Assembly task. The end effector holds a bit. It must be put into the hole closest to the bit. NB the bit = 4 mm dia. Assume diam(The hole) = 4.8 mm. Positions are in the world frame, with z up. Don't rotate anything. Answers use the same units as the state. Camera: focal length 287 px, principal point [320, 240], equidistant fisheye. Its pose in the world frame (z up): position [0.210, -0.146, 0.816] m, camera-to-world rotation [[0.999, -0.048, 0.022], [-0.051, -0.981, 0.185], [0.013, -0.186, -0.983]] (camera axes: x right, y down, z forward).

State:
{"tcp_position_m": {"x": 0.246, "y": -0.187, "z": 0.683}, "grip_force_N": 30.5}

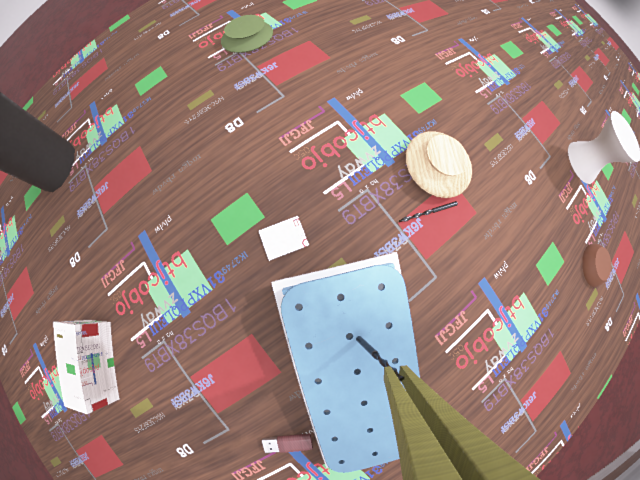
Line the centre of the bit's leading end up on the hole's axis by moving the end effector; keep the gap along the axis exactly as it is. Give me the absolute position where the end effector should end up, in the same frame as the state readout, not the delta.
{"x": 0.240, "y": -0.185, "z": 0.684}
